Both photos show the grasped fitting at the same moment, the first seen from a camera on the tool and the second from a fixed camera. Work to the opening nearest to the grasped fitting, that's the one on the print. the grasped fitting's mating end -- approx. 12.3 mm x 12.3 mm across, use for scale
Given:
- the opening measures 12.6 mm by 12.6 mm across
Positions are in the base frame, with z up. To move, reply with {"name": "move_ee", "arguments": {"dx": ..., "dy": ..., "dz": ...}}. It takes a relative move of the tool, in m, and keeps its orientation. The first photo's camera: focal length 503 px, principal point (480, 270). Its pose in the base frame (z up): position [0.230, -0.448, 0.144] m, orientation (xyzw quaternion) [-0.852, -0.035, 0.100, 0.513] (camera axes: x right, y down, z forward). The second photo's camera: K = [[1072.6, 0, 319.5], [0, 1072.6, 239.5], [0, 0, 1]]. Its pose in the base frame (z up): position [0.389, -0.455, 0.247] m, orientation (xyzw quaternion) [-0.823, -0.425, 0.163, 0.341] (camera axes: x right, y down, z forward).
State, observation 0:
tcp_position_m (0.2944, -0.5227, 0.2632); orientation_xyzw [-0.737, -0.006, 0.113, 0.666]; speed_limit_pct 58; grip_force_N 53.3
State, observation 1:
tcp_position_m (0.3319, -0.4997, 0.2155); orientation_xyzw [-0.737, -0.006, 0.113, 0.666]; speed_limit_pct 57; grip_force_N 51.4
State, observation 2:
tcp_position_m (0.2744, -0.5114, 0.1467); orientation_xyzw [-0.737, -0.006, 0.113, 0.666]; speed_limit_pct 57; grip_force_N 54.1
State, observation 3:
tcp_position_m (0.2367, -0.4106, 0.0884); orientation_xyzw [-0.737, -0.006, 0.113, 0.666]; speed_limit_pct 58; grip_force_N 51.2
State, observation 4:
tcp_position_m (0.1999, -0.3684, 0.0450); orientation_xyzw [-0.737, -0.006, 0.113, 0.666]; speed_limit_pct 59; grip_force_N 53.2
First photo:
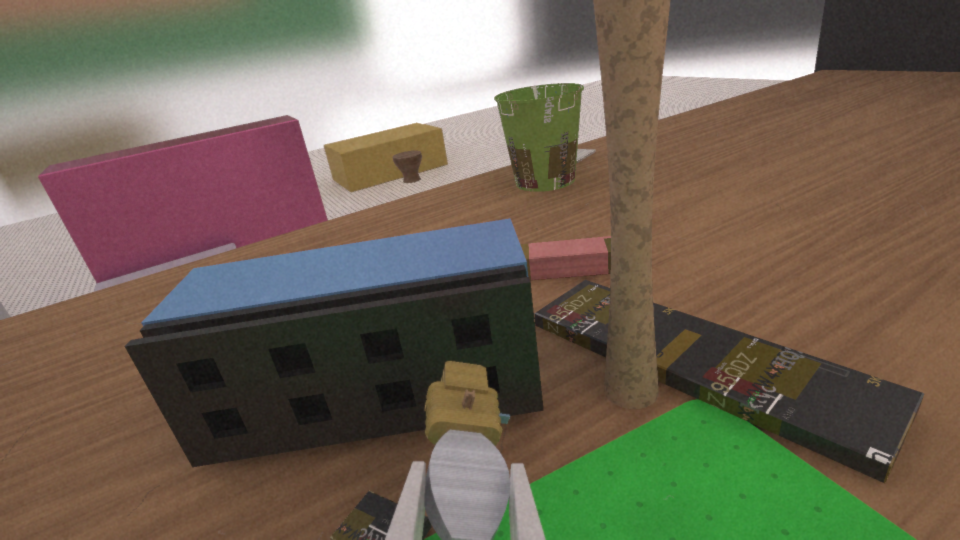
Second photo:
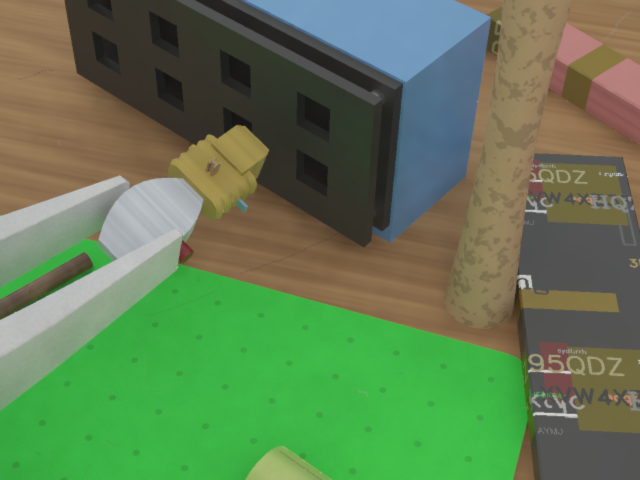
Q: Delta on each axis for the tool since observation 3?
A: (-0.0368, 0.0422, -0.0434)

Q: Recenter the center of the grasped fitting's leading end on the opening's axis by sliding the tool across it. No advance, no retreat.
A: {"name": "move_ee", "arguments": {"dx": 0.0049, "dy": 0.0012, "dz": 0.0014}}
